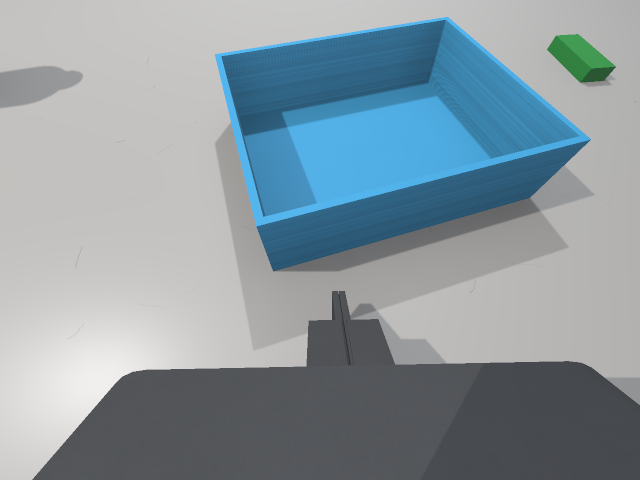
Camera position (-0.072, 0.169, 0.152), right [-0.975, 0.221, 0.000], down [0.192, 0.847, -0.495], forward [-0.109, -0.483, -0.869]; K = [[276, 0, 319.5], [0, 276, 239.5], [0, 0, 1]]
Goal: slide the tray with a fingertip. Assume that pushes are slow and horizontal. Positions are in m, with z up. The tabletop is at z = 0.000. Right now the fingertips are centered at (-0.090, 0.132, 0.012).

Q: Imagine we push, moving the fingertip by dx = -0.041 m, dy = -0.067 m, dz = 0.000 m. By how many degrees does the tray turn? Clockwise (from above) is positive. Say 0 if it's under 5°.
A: 0

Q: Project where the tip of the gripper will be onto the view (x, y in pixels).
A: (373, 193)
